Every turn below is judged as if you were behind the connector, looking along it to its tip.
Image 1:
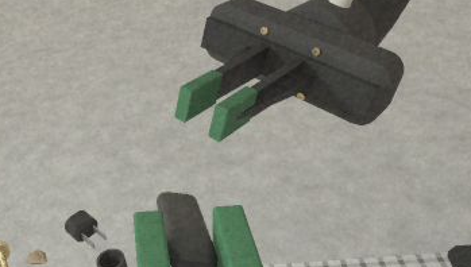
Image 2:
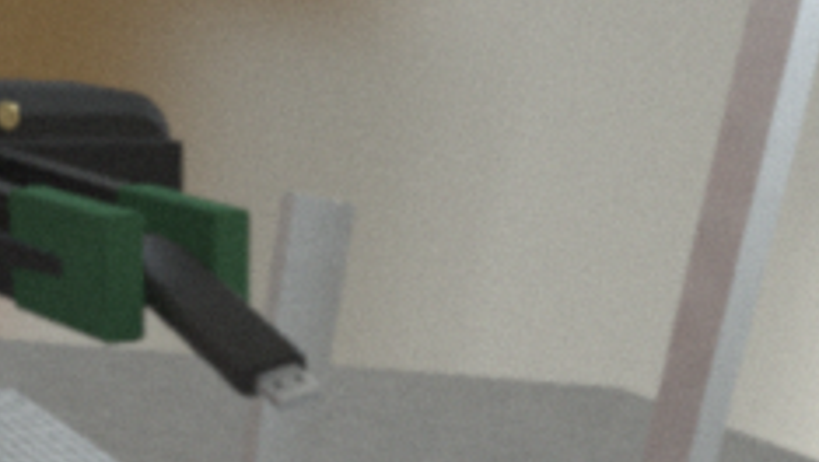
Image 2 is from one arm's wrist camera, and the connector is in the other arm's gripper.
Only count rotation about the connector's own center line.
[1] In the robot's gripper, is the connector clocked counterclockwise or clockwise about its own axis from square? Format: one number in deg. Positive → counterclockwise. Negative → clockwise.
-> -11
